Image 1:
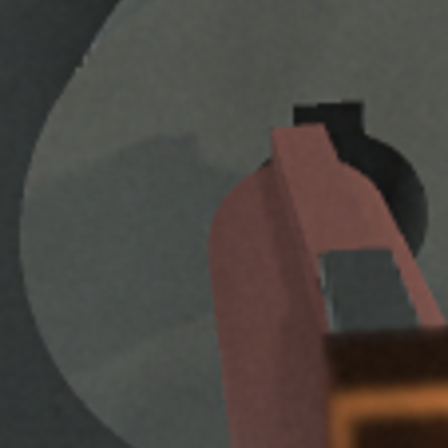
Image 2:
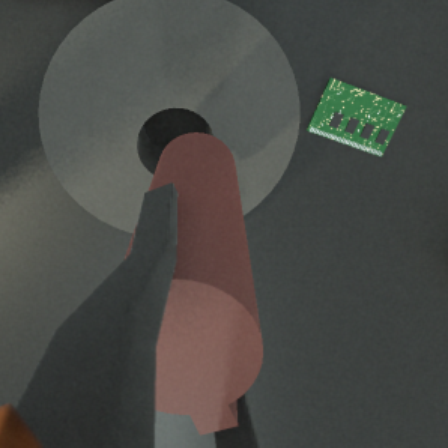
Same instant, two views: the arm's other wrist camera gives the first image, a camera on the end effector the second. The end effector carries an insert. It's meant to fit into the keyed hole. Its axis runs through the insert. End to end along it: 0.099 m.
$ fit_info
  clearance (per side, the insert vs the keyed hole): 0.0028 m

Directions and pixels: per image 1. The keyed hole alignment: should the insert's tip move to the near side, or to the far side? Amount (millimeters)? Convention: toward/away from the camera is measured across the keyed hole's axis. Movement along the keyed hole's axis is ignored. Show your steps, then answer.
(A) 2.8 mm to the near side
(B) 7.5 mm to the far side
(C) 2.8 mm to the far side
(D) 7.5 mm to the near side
Image 1: tip at x=300, y=245, keyed hole at x=333, y=223
Image 2: tip at x=196, y=169, keyed hole at x=176, y=145
Let g be the gap along the axis, d the offset away from image 1's camera, and s the offset to the right in image 1
s ≈ -8.0 mm
In image 1 it looks 3.4 mm out along the axis: 0.41 g + 0.91 d + 0.04 s = 3.4
In image 2 it looks 12.6 mm out along the axis: 0.37 g - 0.84 d + 0.4 s = 12.6
Solving: g = 25.7 mm, d = -7.5 mm
Final answer: B
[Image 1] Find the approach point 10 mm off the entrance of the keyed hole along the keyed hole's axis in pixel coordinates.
x=335, y=241
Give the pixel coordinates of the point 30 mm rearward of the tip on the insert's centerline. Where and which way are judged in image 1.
x=321, y=318
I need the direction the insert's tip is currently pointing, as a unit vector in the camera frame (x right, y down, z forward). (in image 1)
[-0.08, -0.59, 0.80]
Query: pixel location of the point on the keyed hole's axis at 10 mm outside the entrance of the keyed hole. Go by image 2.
x=176, y=152
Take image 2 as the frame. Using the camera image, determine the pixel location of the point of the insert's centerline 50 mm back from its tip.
x=191, y=227
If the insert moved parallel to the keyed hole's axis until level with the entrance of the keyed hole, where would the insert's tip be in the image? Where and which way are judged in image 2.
x=193, y=150
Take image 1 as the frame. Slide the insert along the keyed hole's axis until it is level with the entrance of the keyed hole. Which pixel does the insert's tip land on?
x=296, y=199
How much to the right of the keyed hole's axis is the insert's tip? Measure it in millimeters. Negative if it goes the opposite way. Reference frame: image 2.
10.2
